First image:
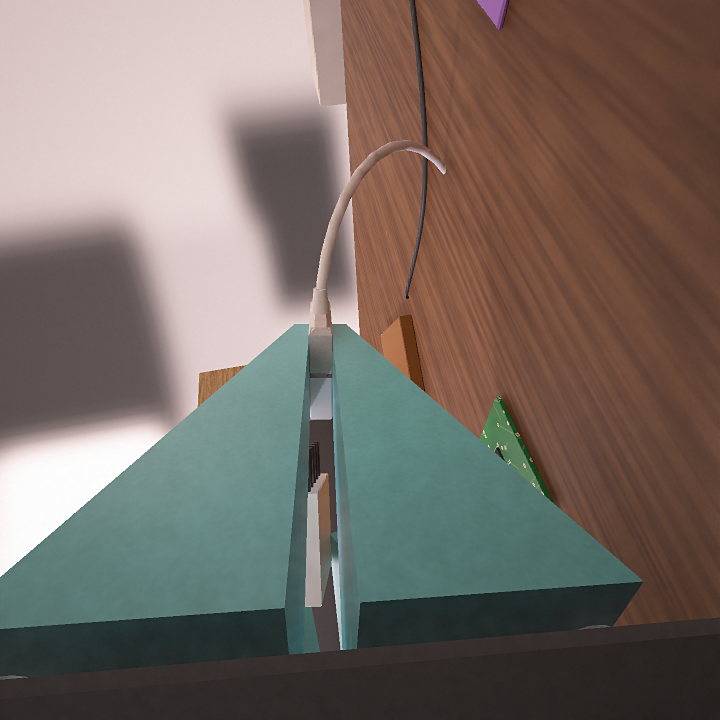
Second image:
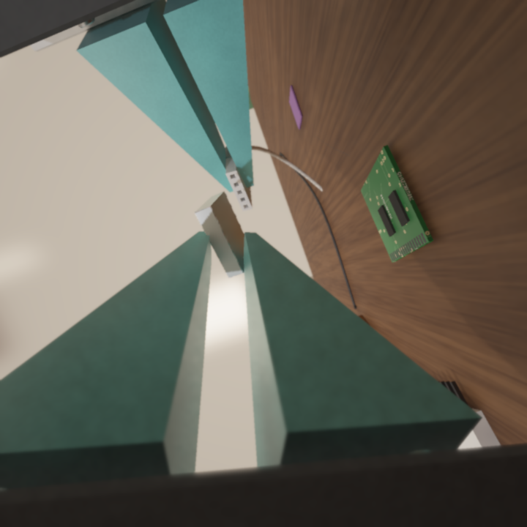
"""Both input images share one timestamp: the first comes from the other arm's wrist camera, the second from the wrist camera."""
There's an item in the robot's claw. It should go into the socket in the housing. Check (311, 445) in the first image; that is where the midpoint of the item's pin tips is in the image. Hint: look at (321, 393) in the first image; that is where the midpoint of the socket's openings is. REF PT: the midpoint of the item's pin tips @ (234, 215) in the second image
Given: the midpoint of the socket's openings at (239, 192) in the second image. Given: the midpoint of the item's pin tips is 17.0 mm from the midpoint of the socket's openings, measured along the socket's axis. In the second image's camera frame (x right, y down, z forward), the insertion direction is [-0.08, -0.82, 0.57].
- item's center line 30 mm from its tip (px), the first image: (315, 550)
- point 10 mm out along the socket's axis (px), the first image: (321, 423)
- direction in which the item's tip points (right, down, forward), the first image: [-0.05, -0.99, 0.09]
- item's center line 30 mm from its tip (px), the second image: (224, 236)
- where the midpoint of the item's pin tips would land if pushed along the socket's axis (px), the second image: (233, 191)
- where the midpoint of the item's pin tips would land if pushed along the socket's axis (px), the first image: (310, 396)

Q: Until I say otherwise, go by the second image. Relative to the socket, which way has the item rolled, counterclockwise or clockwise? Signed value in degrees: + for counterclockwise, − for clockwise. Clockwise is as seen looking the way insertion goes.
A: 6.6

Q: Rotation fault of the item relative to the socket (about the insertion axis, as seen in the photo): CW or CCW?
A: CCW

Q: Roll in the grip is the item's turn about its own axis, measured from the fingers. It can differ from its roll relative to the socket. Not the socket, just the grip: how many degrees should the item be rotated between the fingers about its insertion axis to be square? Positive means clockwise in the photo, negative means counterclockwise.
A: 26.0°

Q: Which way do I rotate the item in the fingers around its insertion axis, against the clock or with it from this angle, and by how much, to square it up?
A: With the clock, 26.0°

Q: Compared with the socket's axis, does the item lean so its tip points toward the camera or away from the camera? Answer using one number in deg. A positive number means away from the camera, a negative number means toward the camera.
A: 30.2

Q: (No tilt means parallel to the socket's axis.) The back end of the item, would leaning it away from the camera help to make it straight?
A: Yes

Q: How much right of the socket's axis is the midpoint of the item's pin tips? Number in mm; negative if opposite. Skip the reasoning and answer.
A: -3.1

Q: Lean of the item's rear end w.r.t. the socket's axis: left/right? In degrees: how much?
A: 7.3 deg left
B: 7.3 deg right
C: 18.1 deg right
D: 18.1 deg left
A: A
